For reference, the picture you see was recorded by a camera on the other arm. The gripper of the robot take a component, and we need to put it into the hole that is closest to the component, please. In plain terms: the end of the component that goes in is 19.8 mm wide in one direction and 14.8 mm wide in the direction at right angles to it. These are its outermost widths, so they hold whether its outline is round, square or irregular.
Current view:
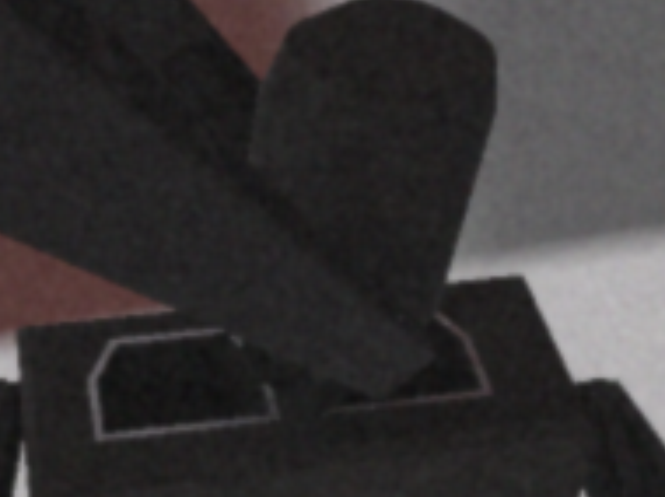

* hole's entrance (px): [388, 356]
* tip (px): [323, 351]
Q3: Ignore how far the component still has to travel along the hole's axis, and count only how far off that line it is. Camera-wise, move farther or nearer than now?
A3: Farther
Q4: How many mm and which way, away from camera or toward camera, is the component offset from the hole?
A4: 4 mm toward the camera.
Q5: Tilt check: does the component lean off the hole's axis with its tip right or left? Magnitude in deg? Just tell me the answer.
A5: left, 6 degrees
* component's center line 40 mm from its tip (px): [387, 62]
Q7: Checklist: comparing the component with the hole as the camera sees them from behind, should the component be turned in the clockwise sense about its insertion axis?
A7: Yes
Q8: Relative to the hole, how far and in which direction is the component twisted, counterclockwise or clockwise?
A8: It's twisted 36° counterclockwise.
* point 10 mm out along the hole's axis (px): [395, 296]
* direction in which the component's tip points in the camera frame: [-0.13, 0.71, 0.70]
